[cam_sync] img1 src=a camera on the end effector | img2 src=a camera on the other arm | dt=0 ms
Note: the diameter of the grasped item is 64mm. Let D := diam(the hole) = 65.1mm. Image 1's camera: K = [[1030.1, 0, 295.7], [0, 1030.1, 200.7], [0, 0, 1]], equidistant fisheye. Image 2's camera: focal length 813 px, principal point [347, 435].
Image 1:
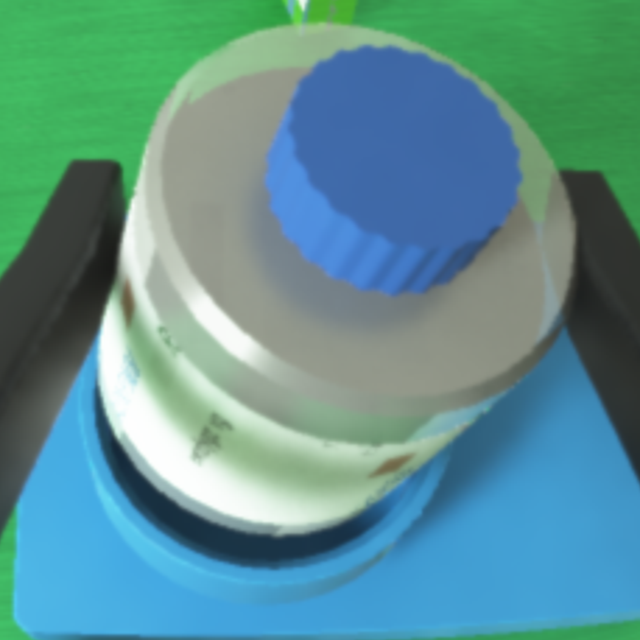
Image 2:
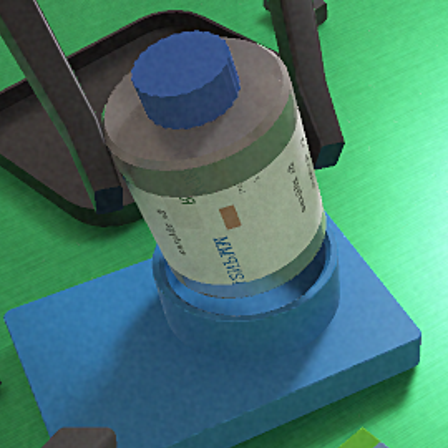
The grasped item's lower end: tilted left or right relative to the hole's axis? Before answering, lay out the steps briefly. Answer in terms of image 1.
Lower end at [266, 373]
50 mm back along its center line: [346, 244]
If it were straight, that would be at [292, 243]
The difference has a component of 52.4 px right
At about 6.78 px/mm, that's 52.4 / 6.78 = 7.7 mm
Its back end leans asin(7.7 / 50) = 9° that way, so its lower end points left
=> Left

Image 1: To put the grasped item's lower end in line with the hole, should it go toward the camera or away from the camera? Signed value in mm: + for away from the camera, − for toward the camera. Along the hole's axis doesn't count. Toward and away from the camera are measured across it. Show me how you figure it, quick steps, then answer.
Image 1: lower end at [266, 373], hole at [269, 397]
Image 2: lower end at [247, 237], hole at [245, 252]
Let g be the gap along the axis, d the offset away from image 1's camera, and s the offset to the right in image 1
s ≈ -1.6 mm
In image 1 it looks 4.3 mm out along the axis: 0.37 g + 0.93 d + 0.01 s = 4.3
In image 2 it looks 5.6 mm out along the axis: 0.75 g - 0.66 d - 0.05 s = 5.6
Solving: g = 8.5 mm, d = 1.3 mm
=> -1.3

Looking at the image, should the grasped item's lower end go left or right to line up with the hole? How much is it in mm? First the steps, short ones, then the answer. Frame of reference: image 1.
Lower end at [266, 373], hole at [269, 397]
Gap along the axis ≈ 8.5 mm
Pushed straight in, it lands at [262, 389]
Its miss has a component of 8.2 px left
Scale that way ≈ 5.09 px/mm
Offset = 8.2 / 5.09 = 1.6 mm
=> Right, 1.6 mm

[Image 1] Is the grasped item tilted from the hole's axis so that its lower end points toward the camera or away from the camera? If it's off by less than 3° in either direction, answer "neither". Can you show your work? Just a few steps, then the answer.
Lower end at [266, 373]
50 mm back along its center line: [346, 244]
If it were straight, that would be at [292, 243]
The difference has a component of 12.5 px away from the camera
At about 5.84 px/mm, that's 12.5 / 5.84 = 2.1 mm
Its back end leans asin(2.1 / 50) = 2° that way, so its lower end points toward the camera
=> neither
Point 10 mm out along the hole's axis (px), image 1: [273, 378]
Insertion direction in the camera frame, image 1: [-0.10, 0.53, 0.84]
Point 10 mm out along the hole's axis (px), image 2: [241, 233]
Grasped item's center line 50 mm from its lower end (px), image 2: [207, 133]
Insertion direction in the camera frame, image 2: [0.03, 0.58, 0.82]
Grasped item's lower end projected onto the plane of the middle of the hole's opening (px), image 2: [249, 254]
